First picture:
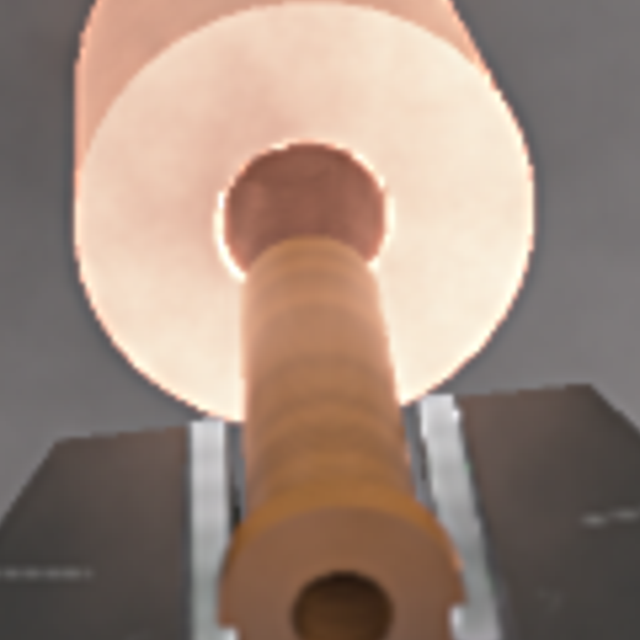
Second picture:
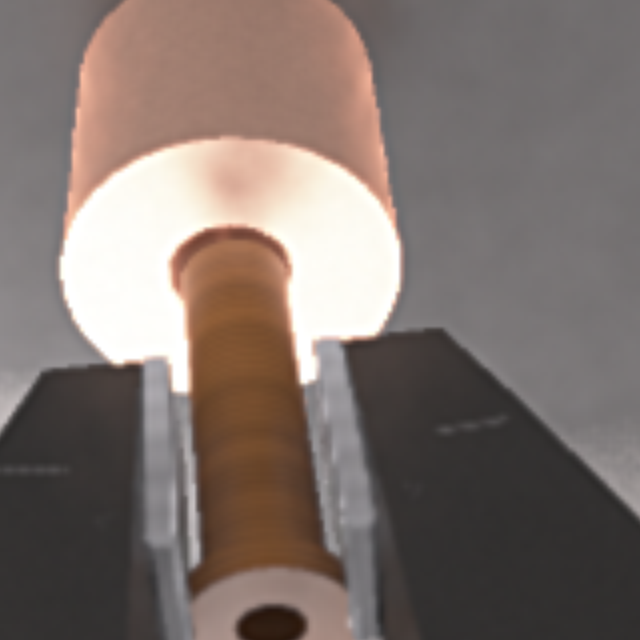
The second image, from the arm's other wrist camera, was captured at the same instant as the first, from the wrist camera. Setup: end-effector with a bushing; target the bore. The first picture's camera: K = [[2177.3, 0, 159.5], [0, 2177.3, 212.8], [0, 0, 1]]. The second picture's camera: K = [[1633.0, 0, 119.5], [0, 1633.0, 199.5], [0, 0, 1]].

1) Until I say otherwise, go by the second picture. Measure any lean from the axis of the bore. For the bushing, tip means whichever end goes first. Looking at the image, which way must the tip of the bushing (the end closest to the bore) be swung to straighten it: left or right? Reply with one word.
right

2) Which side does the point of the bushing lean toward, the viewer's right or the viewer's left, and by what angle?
The viewer's left, 3°

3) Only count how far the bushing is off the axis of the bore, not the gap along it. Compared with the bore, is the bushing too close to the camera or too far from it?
Too close

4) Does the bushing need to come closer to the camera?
No.

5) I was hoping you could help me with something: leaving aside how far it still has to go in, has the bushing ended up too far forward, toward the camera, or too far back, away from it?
forward
